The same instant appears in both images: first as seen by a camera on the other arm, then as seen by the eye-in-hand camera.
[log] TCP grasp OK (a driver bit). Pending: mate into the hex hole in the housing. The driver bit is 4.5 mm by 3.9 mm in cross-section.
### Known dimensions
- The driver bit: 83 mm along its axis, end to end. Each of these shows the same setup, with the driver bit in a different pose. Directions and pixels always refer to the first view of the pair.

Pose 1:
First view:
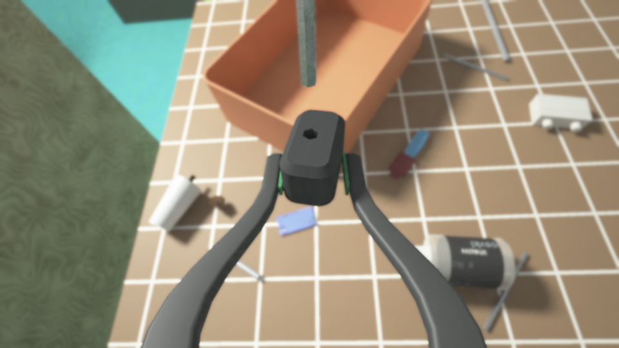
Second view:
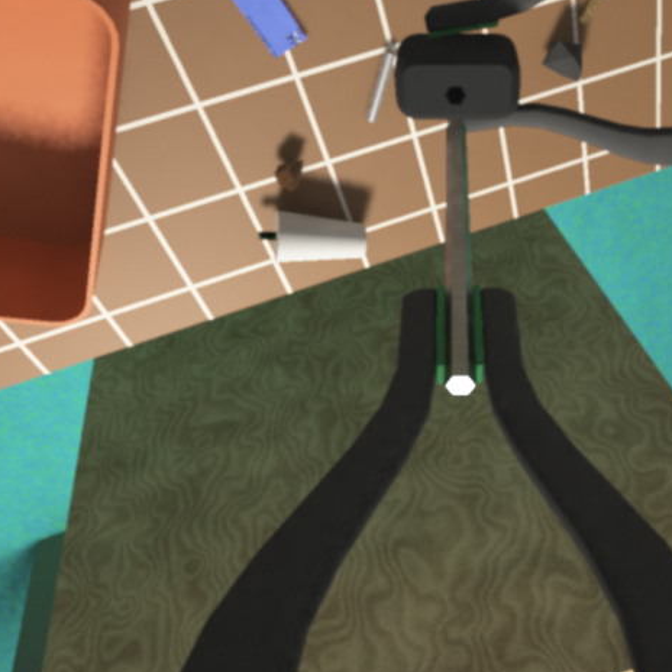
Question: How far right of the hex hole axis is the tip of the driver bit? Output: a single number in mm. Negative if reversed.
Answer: 0.0
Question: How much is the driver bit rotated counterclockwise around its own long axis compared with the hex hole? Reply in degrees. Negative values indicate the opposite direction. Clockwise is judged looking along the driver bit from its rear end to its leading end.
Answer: 0
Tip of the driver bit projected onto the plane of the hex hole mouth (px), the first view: (310, 133)
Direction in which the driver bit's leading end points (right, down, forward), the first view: [0.02, 0.67, 0.74]

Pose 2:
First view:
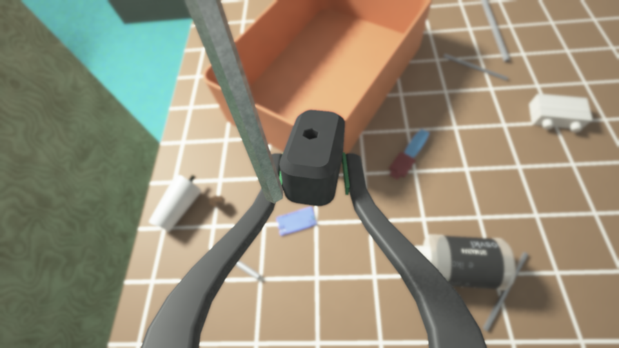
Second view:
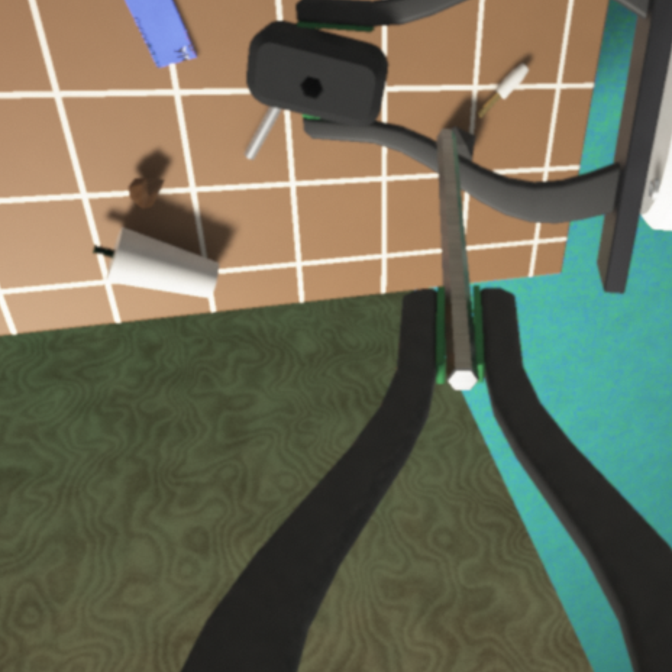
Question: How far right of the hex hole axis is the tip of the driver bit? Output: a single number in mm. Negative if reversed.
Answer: -11.1
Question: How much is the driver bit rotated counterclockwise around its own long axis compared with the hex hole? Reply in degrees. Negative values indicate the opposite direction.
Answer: 12
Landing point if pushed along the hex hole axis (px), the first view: (279, 215)
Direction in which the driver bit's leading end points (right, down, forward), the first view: [0.13, 0.66, 0.74]

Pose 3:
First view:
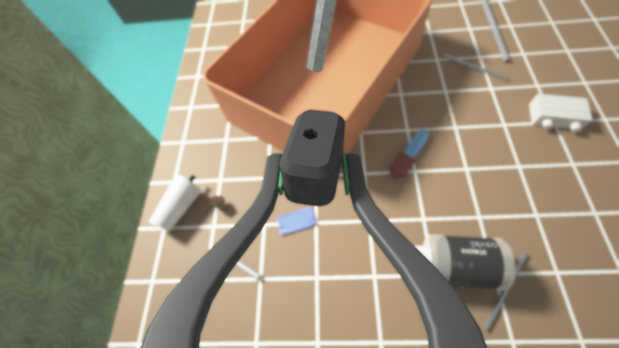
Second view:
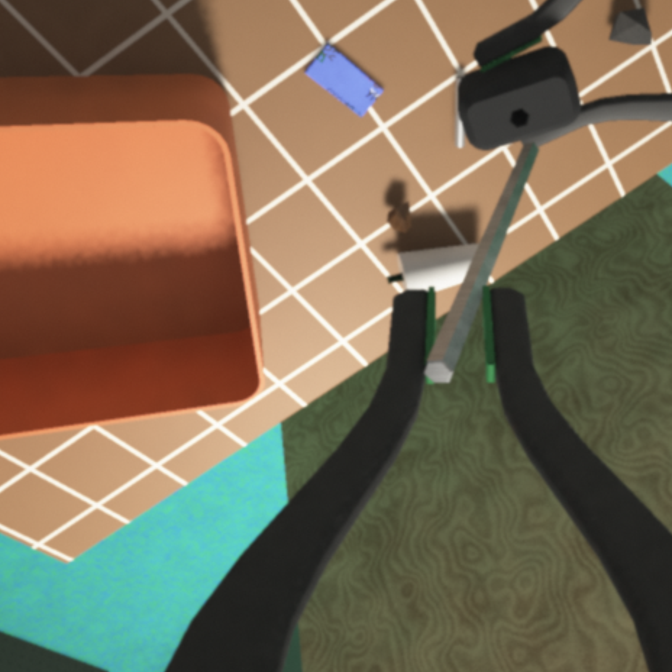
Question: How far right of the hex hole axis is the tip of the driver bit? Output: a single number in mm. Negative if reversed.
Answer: 1.6
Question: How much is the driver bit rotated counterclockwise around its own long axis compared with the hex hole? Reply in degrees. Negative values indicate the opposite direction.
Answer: -5
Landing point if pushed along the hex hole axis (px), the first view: (316, 137)
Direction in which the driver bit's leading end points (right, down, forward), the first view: [-0.17, 0.78, 0.61]
